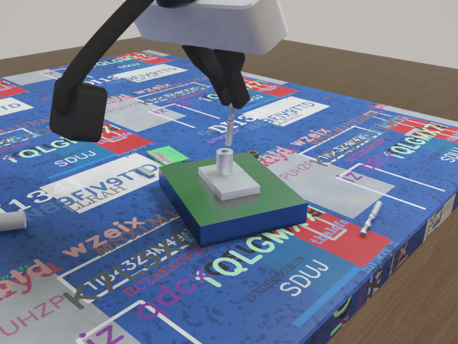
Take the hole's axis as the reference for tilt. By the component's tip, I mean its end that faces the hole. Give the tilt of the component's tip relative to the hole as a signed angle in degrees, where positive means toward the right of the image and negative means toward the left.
-4°
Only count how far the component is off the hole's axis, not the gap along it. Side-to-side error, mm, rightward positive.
3.4 mm
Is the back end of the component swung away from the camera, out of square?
No
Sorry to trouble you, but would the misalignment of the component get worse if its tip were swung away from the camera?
Yes
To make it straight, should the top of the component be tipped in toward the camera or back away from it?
It should be tipped 16 degrees back away from the camera.
